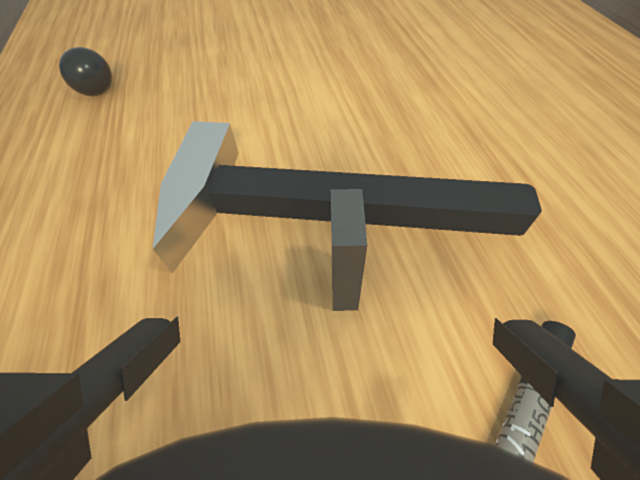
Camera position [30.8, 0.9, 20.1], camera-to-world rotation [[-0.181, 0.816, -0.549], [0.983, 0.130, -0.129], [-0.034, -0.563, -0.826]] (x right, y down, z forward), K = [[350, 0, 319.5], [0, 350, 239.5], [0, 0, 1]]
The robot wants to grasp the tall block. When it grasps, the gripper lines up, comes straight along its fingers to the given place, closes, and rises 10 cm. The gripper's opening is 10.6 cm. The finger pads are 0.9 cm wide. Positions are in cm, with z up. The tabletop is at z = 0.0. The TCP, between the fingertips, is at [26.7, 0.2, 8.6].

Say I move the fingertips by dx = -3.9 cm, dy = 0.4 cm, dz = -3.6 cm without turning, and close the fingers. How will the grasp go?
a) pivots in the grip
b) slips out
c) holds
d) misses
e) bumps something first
d

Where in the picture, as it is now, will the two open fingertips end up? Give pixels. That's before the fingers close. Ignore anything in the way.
[246, 281] and [467, 281]
